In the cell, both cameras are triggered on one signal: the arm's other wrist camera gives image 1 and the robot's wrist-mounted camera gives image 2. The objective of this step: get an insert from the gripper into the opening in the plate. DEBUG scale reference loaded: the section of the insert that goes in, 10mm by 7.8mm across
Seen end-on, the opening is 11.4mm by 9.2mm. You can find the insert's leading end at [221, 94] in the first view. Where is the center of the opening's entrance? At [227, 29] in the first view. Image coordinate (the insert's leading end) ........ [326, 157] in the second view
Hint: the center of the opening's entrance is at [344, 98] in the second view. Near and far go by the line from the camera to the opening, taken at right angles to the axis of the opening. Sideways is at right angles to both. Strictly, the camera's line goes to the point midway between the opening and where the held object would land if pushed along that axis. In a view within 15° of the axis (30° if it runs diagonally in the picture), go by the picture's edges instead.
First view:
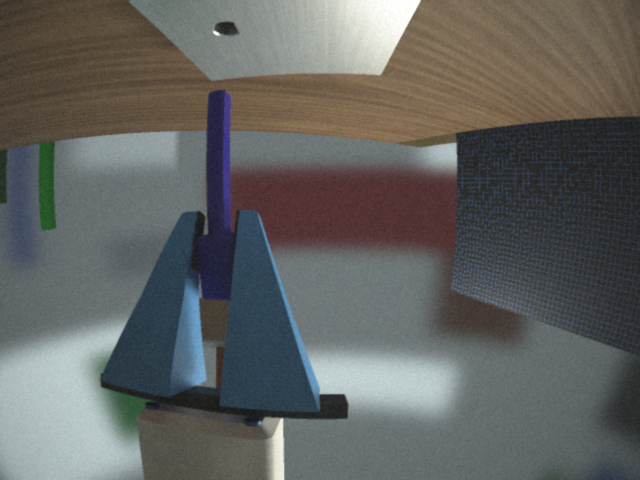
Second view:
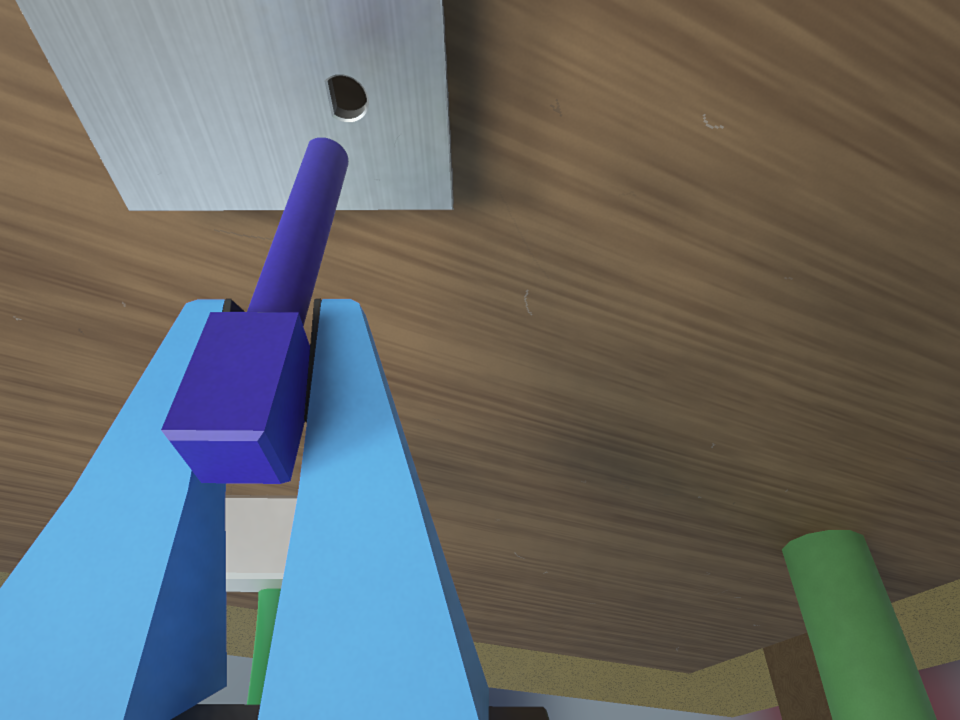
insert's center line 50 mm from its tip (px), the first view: [220, 224]
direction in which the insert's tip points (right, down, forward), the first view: [-0.01, -0.99, -0.13]
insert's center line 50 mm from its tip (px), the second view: [273, 322]
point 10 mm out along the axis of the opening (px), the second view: [337, 118]
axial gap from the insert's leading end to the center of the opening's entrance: 29 mm
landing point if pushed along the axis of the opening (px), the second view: [346, 95]
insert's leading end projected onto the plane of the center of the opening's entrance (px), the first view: [226, 30]
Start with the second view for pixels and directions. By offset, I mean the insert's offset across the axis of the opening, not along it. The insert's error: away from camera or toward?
Toward the camera.
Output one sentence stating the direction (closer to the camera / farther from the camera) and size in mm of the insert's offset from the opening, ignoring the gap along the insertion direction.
The insert is 1 mm closer to the camera.
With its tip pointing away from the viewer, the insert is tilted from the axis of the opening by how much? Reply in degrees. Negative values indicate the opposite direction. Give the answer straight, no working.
-1
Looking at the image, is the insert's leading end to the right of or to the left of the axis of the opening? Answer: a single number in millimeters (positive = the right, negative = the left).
0
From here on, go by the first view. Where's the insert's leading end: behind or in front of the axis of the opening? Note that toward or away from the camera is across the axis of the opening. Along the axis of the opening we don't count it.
behind
